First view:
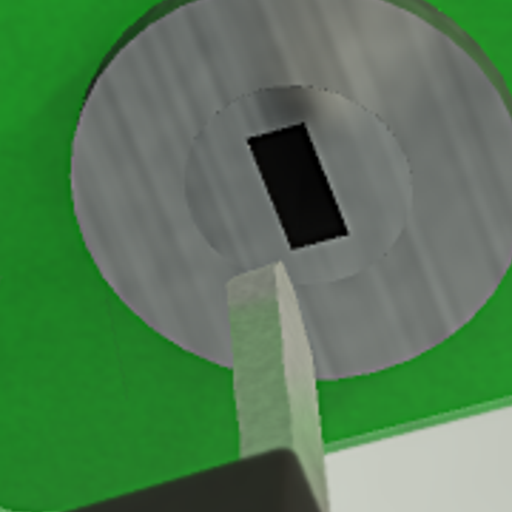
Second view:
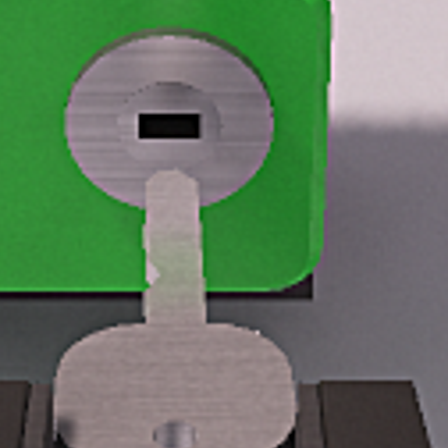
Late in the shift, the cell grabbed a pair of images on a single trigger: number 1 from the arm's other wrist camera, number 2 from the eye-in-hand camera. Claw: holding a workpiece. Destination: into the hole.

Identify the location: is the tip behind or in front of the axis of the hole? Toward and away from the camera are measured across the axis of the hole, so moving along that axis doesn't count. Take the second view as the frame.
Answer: behind
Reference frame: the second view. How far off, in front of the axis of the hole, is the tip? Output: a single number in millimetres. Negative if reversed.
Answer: -1
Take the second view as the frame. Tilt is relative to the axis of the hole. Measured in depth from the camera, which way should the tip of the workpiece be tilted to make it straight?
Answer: Toward the camera
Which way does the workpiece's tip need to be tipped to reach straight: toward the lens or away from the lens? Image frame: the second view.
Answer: Toward the lens, by 8°.
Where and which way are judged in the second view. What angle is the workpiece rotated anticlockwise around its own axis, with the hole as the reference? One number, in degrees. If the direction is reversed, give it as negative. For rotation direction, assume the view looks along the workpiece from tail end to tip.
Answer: 0
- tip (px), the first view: (264, 284)
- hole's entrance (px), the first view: (298, 186)
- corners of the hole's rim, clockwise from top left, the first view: (245, 138), (304, 121), (349, 234), (291, 249)
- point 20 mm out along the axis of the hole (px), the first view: (266, 393)
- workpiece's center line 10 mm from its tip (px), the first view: (274, 389)
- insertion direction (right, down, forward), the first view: [0.06, -0.38, 0.92]
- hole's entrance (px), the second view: (169, 126)
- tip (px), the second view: (167, 180)
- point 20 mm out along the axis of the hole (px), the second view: (167, 228)
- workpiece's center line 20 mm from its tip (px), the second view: (170, 271)
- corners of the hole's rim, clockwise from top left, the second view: (138, 114), (200, 114), (200, 137), (138, 137)
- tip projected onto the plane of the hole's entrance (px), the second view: (168, 133)
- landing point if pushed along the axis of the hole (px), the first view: (279, 190)
